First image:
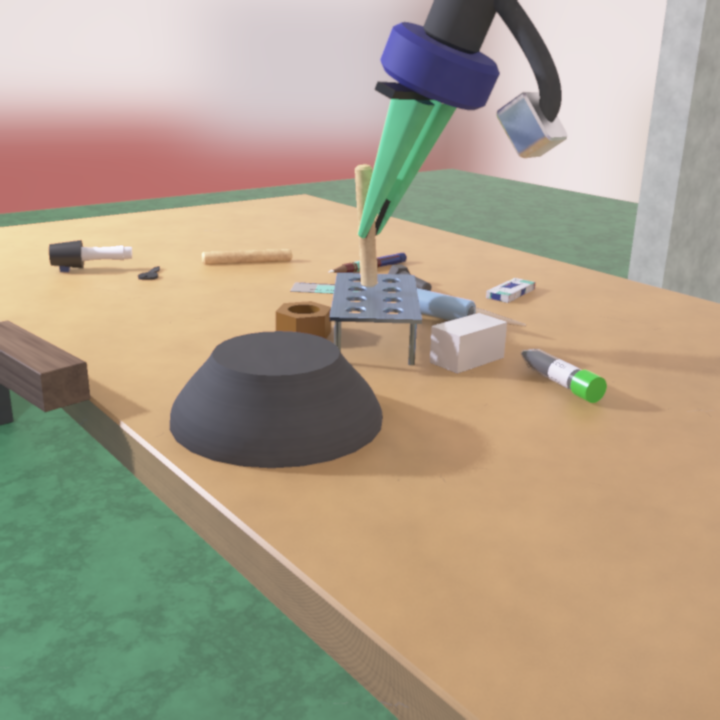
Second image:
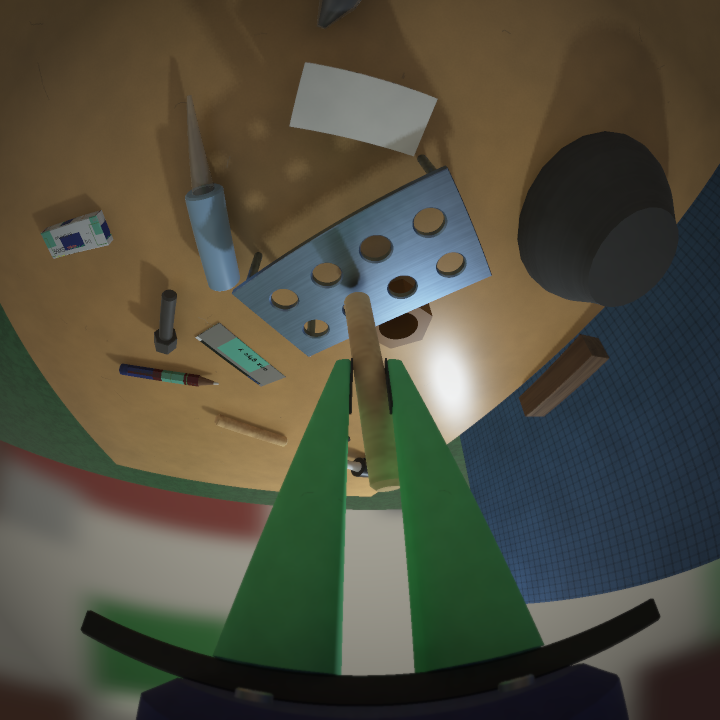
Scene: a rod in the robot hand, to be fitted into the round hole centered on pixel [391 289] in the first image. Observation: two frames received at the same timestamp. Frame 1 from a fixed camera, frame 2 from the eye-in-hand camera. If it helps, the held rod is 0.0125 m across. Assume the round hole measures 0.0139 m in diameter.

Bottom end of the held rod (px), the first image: [369, 285]
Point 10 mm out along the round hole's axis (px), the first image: [392, 276]
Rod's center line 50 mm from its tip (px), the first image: [366, 220]
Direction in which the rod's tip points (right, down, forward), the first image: [0.05, 0.92, 0.39]
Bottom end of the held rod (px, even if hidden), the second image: [356, 298]
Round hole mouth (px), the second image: [326, 275]
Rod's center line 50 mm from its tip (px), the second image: [372, 388]
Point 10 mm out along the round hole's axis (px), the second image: [326, 289]
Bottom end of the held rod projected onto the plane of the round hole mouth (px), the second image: [356, 292]
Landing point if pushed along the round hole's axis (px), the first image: [369, 291]
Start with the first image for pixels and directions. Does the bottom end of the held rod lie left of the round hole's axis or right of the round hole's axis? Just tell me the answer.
Left
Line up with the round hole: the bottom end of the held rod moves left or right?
Right
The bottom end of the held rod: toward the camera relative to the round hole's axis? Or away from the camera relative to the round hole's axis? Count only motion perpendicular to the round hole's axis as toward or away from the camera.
Toward
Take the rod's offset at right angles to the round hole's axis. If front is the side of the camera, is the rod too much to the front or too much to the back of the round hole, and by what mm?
Too much to the front, 6 mm.
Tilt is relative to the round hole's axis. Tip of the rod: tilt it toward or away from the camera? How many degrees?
Toward, 2°
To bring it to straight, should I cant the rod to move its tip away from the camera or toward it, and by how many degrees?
Tip toward the camera, 2°
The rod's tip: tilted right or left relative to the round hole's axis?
Right
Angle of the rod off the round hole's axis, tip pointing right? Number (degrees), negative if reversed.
4
